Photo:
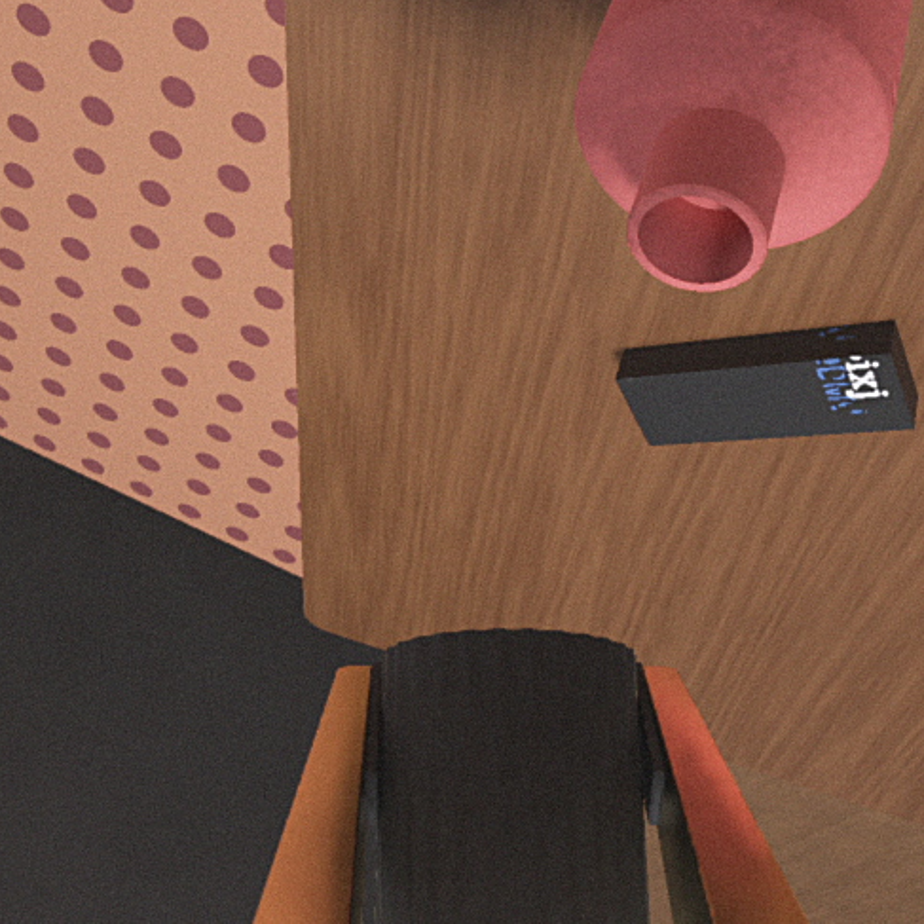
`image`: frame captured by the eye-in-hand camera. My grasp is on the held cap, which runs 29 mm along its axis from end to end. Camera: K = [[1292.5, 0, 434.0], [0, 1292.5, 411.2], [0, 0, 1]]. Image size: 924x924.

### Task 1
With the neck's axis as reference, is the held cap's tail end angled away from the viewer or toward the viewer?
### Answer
Away
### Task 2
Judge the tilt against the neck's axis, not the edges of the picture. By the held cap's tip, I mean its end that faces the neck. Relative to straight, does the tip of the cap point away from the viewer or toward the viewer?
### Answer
toward
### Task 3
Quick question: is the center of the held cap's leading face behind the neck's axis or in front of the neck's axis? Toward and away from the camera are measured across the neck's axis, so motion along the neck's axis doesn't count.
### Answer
In front
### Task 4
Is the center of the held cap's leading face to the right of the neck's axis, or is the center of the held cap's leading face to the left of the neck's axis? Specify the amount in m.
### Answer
0.0074 m left
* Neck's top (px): (694, 241)
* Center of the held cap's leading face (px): (508, 657)
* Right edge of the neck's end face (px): (761, 259)
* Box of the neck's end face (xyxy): [628, 188, 763, 291]
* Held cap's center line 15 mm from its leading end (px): (510, 801)
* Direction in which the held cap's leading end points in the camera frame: [0.01, -0.92, 0.39]
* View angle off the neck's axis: 43 degrees
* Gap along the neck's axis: 0.0827 m
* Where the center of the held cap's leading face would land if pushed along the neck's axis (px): (663, 174)
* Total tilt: 24 degrees
